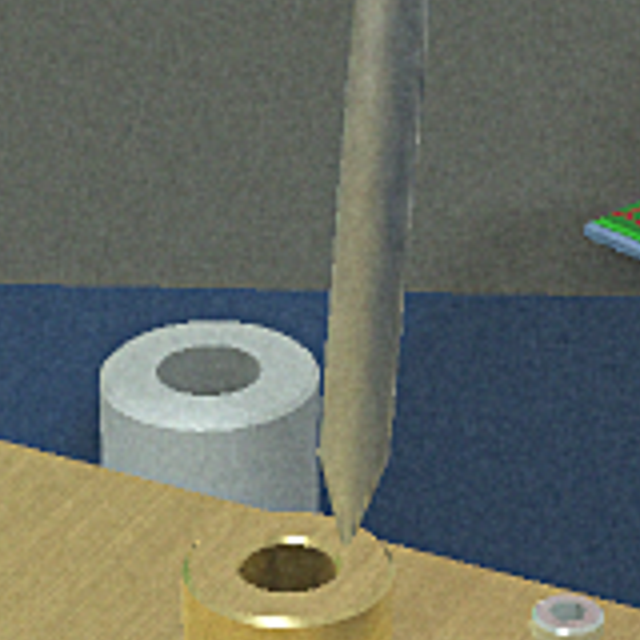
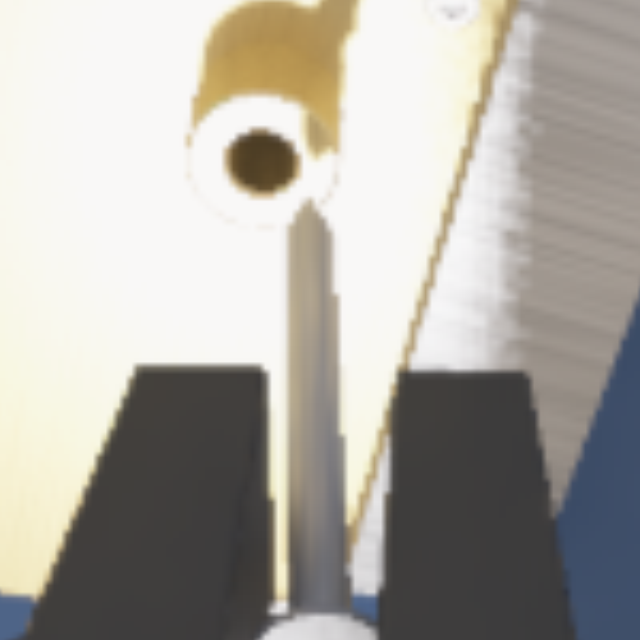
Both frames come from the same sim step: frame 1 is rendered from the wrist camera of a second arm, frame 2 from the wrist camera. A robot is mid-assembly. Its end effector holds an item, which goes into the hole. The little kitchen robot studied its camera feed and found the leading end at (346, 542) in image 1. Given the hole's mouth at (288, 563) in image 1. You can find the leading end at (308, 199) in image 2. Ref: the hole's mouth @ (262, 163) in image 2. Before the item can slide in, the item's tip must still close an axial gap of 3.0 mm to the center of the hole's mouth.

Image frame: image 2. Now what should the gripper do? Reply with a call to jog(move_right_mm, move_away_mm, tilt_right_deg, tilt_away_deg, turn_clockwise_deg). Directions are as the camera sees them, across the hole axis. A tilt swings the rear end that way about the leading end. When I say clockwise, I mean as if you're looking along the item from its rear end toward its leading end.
jog(-4.0, -1.1, -3, 0, 0)
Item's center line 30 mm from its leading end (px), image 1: (388, 55)
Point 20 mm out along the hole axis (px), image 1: (290, 258)
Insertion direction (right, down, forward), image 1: [0.07, 0.79, 0.61]
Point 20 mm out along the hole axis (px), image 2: (246, 295)
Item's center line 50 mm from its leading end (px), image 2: (319, 604)
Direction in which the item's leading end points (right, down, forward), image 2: [-0.05, -0.62, 0.78]
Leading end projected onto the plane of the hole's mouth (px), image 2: (309, 181)
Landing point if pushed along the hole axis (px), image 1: (345, 585)
